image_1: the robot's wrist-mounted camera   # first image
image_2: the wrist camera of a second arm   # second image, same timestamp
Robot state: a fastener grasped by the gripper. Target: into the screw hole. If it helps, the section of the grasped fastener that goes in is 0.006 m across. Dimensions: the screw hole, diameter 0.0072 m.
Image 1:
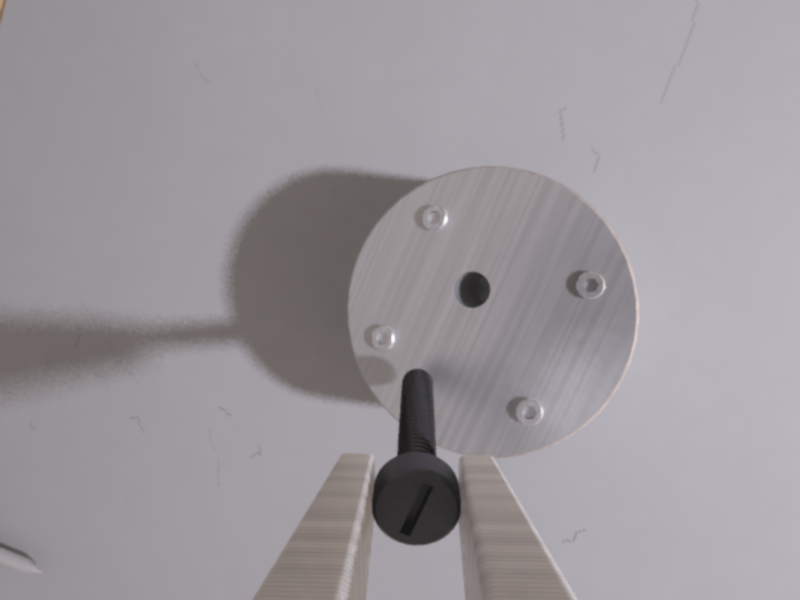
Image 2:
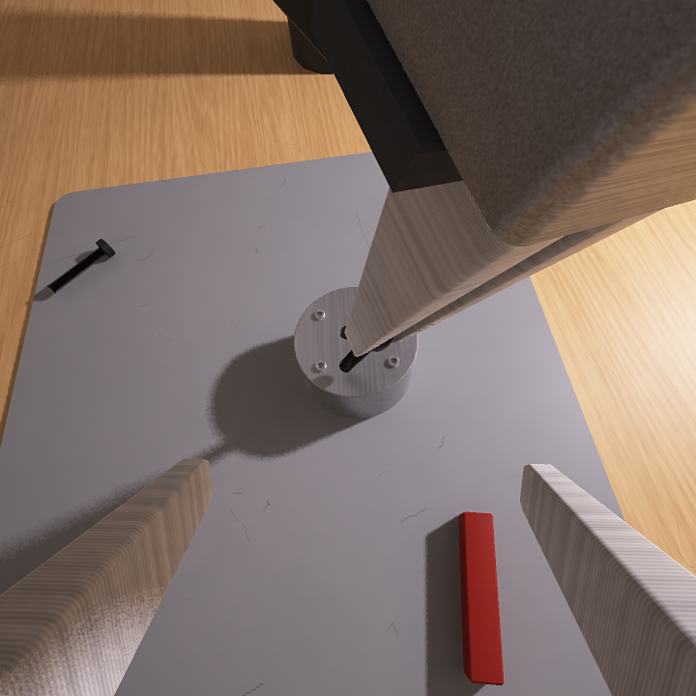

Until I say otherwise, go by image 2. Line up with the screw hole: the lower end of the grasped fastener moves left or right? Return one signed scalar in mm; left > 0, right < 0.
-2.6
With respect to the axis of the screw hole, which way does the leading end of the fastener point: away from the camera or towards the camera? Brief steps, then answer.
Leading end at (345, 366)
10 mm back along its center line: (352, 359)
If it were straight, that would be at (344, 356)
The difference has a component of 3.0 px towards the camera
At about 2.23 px/mm, that's 3.0 / 2.23 = 1.3 mm
Its back end leans asin(1.3 / 10) = 7° that way, so its leading end points away from the camera
=> Away
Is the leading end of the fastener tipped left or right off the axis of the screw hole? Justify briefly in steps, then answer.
Leading end at (345, 366)
10 mm back along its center line: (352, 359)
If it were straight, that would be at (344, 356)
The difference has a component of 8.0 px right
At about 2.46 px/mm, that's 8.0 / 2.46 = 3.3 mm
Its back end leans asin(3.3 / 10) = 19° that way, so its leading end points left
=> Left
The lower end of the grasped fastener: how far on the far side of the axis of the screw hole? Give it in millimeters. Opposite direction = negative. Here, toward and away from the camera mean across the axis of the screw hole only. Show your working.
Leading end at (345, 366), screw hole at (347, 332)
Gap along the axis ≈ 6.5 mm
Pushed straight in, it lands at (346, 372)
Its miss has a component of 39.5 px towards the camera
Scale that way ≈ 2.0 px/mm
Offset = 39.5 / 2.0 = 19.8 mm
=> -19.8
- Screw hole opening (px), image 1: (472, 289)
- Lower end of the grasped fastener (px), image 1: (417, 382)
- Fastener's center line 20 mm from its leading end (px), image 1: (416, 432)
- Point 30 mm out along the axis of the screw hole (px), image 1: (435, 291)
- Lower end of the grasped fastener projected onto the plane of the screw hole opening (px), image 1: (426, 377)
